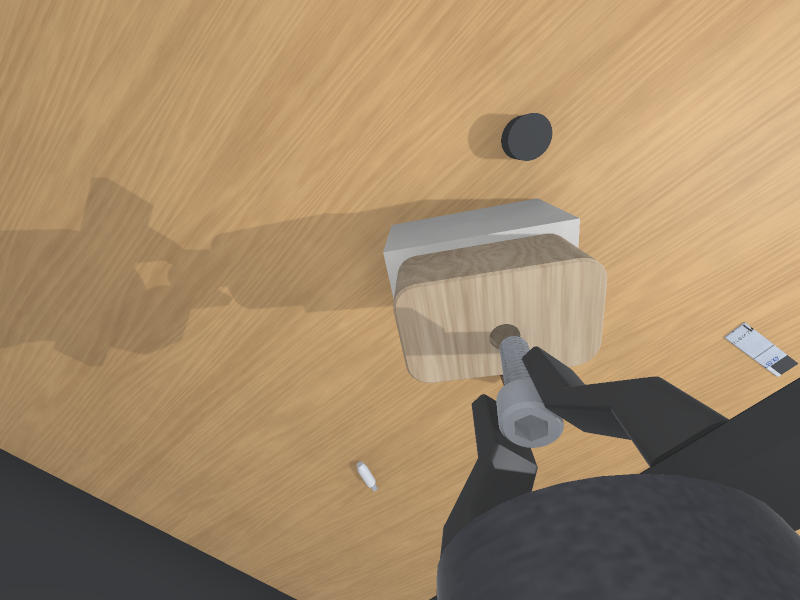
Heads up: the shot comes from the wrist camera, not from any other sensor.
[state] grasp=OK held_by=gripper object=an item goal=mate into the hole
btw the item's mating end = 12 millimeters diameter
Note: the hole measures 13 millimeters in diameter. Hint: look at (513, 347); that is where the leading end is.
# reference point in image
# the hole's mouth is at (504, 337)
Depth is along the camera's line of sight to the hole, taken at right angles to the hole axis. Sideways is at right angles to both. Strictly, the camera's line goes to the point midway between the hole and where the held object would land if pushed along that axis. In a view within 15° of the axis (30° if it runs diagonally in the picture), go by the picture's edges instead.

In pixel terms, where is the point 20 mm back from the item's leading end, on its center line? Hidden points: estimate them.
(520, 377)
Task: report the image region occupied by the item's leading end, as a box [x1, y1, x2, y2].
[499, 335, 528, 358]
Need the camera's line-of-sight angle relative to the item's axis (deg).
33
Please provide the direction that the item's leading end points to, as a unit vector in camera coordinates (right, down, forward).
[0.20, -0.42, 0.89]
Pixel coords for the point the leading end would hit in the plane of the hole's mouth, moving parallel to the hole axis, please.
(511, 342)
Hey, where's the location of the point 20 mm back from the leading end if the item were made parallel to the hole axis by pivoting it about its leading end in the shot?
(528, 378)
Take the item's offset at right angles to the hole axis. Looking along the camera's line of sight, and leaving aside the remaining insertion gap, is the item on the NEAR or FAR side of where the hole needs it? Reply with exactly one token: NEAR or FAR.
FAR
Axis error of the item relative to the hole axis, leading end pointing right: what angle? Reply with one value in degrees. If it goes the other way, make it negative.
7
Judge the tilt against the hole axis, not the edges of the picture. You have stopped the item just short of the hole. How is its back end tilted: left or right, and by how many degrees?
Left, 7°
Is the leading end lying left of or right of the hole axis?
right
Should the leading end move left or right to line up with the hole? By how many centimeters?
0.16 cm left
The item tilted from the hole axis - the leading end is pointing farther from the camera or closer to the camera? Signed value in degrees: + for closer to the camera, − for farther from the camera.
-5
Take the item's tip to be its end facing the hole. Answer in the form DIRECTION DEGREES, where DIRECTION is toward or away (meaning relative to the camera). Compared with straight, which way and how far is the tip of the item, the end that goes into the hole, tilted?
away 5
